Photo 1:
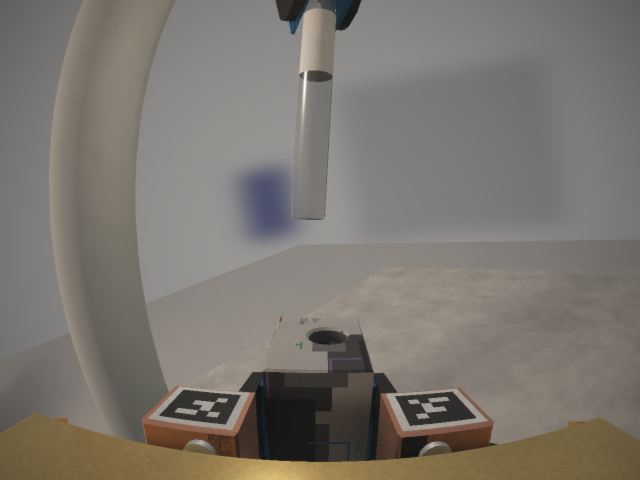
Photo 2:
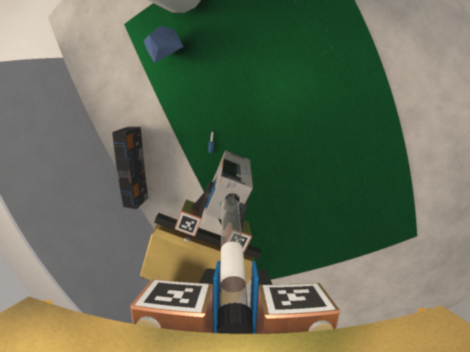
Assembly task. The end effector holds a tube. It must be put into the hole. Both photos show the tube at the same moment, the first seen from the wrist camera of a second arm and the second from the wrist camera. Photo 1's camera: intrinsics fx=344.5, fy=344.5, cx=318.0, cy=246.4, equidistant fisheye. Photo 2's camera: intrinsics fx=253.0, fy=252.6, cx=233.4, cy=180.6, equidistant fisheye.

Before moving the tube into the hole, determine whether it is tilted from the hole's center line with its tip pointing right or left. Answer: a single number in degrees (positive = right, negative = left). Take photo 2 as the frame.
-3
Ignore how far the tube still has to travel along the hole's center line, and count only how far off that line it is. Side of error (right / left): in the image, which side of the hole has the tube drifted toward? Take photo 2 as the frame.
Left
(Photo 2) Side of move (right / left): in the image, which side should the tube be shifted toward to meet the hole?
Right
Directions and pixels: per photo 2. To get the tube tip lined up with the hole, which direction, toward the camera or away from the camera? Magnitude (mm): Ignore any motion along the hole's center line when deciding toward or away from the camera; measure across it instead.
away, 13.8 mm
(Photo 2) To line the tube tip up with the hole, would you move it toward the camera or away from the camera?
away
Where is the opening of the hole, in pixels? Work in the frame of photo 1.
(328,335)
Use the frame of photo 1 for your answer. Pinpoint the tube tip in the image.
(307,218)
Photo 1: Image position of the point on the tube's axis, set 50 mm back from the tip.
(317,50)
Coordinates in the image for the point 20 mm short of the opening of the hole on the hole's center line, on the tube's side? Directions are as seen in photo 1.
(329,260)
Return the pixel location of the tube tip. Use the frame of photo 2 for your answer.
(230,203)
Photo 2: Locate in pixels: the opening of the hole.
(232,200)
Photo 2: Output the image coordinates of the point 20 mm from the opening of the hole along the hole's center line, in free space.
(231,215)
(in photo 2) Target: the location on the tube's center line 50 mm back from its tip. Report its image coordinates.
(232,263)
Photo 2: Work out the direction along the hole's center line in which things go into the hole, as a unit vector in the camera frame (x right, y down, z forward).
[0.02, -0.42, 0.91]
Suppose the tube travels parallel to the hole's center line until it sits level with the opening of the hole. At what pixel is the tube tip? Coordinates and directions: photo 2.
(231,182)
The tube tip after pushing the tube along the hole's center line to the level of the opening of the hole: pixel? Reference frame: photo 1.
(307,318)
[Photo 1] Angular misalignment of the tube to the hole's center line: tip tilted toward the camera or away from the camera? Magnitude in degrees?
toward, 1°
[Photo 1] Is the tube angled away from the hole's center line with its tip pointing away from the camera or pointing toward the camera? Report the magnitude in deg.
toward, 1°
